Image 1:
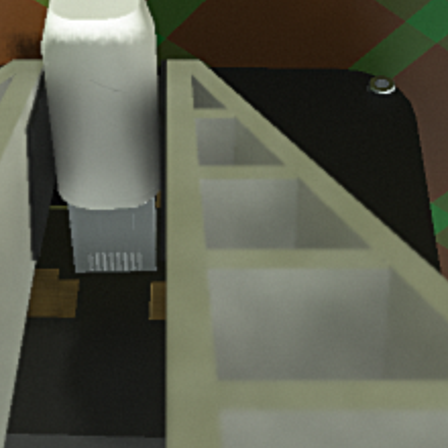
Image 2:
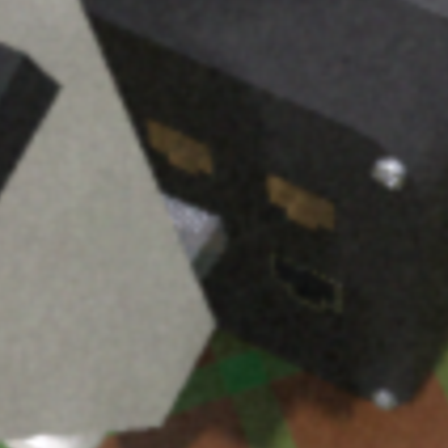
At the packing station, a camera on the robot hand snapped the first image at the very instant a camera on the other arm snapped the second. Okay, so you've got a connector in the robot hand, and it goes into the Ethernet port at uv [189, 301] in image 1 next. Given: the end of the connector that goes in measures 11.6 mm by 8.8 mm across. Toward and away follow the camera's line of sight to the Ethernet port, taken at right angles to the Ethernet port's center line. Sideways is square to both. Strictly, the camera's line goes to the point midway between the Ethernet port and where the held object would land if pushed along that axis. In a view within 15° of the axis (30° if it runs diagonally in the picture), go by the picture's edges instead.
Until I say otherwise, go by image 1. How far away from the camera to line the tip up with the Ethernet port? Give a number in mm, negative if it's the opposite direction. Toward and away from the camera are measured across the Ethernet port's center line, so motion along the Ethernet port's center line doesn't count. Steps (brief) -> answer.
Image 1: tip at (117, 256), Ethernet port at (189, 301)
Image 2: tip at (194, 216), Ethernet port at (179, 146)
Let g be the gap along the axis, d the offset away from image 1's camera, and s the offset to the right in image 1
s ≈ -10.6 mm
In image 1 it looks 6.4 mm out along the axis: 0.61 g + 0.79 d + 0.04 s = 6.4
In image 2 it looks 6.9 mm out along the axis: 0.87 g + 0.41 d + 0.28 s = 6.9
Solving: g = 11.4 mm, d = -0.2 mm
Answer: 0.2

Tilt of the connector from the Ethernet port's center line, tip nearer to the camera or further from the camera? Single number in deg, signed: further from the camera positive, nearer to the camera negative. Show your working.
If it were straight, the connector would be seen about 40° from end-on
It's seen about 46° from end-on
Its back end leans 46 - 40 = 6° further from the camera, so its tip points nearer to the camera
Answer: -6
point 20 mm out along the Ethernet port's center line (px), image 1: (189, 213)
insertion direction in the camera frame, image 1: [0.02, 0.73, 0.68]
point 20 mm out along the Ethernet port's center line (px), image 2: (107, 231)
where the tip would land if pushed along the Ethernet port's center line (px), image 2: (233, 167)
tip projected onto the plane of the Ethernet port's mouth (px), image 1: (120, 304)

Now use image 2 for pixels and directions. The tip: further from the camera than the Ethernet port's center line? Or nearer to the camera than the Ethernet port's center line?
nearer

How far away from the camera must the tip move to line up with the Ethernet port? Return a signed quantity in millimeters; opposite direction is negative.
5.9
